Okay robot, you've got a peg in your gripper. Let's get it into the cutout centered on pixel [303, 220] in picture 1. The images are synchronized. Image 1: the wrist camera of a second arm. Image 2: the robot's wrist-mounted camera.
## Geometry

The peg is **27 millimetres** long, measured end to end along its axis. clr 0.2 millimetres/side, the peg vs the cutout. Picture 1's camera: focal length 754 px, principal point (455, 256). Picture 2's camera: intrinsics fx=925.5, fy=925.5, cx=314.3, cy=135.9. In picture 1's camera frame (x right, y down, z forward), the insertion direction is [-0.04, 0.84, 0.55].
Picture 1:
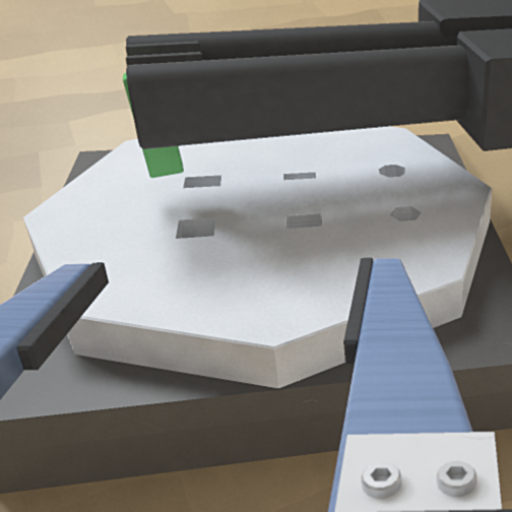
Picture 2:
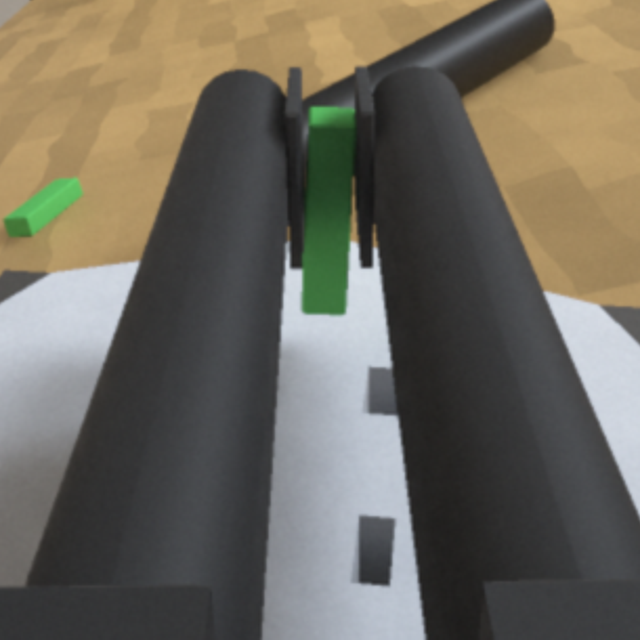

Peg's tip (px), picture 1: (167, 171)
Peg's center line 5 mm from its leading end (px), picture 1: (162, 154)
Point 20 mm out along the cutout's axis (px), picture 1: (298, 151)
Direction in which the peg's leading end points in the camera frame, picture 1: [0.04, 0.85, 0.52]
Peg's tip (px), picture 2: (323, 301)
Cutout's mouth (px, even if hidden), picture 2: (139, 526)
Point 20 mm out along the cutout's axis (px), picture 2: (122, 372)
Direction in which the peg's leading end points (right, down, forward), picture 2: [-0.04, 0.95, 0.30]
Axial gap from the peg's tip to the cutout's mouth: 8.6 mm
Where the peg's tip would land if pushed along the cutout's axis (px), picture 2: (324, 354)
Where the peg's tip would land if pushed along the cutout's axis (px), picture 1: (172, 200)

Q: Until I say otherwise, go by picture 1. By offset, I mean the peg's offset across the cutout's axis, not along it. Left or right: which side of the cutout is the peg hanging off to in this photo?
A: left

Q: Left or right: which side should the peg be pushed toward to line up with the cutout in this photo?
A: right

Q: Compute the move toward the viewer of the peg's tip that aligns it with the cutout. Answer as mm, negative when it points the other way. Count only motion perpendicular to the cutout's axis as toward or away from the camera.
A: 18.8

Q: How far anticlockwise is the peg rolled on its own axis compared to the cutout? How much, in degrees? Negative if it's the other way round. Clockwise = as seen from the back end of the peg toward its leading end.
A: 8

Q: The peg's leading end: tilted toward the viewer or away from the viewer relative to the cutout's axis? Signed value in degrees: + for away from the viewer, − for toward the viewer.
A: -3

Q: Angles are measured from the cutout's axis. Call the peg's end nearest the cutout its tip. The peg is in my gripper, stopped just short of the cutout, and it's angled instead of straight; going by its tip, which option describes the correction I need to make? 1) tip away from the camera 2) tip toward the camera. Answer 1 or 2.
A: 1

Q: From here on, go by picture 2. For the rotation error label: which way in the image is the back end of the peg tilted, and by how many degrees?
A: Right, 4°

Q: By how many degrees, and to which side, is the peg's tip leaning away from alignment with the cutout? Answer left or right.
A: 4 degrees, left

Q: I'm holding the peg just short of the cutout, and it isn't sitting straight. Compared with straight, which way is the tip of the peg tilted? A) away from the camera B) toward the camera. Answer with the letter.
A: B

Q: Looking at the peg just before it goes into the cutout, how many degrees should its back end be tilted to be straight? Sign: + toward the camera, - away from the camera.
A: +4°
